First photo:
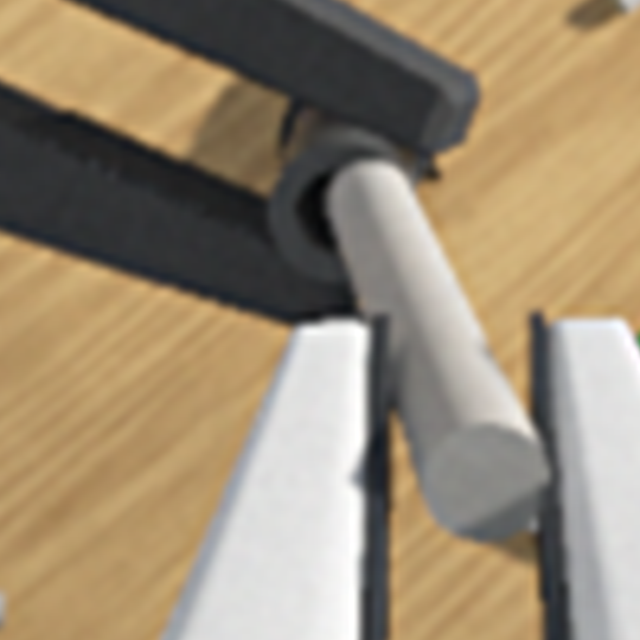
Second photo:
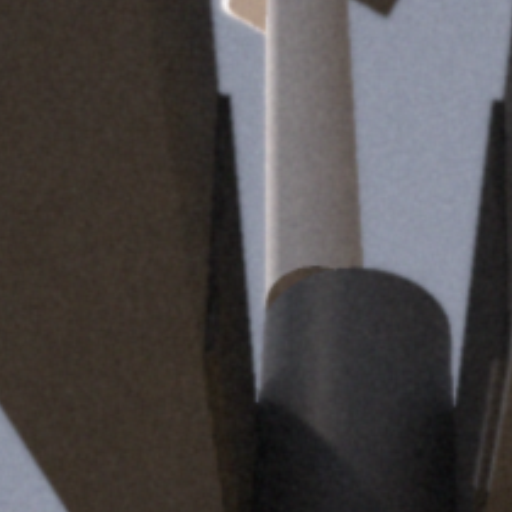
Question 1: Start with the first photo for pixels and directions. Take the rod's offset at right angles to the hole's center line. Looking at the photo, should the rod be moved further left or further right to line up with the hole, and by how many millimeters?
Further left, 3 mm
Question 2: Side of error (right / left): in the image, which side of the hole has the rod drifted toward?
Right
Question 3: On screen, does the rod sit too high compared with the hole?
Yes
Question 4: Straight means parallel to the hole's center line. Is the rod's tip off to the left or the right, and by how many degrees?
The left, 7°
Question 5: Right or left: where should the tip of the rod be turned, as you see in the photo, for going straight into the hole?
right
